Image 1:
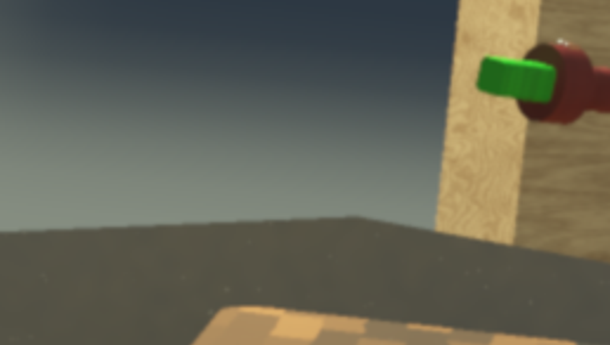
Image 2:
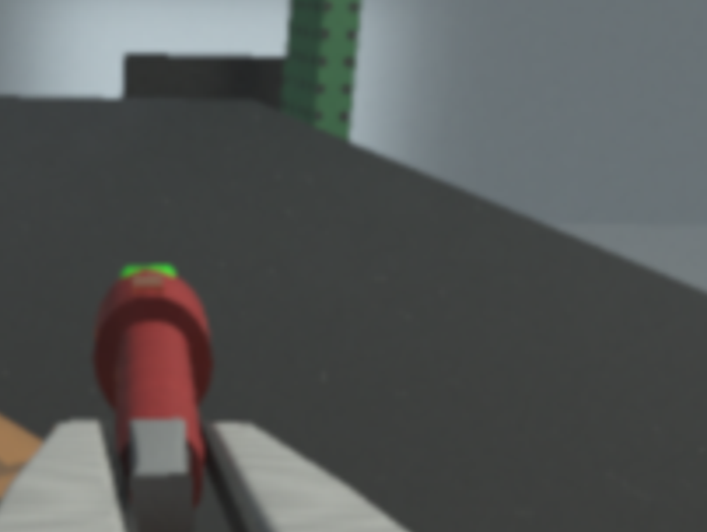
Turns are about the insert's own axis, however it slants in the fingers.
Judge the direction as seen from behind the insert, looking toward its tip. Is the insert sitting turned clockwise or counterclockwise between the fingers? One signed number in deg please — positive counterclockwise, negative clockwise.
5
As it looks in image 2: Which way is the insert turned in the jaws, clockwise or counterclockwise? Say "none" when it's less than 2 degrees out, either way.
Counterclockwise
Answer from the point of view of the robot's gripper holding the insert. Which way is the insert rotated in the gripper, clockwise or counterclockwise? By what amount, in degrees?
Counterclockwise, 5 degrees
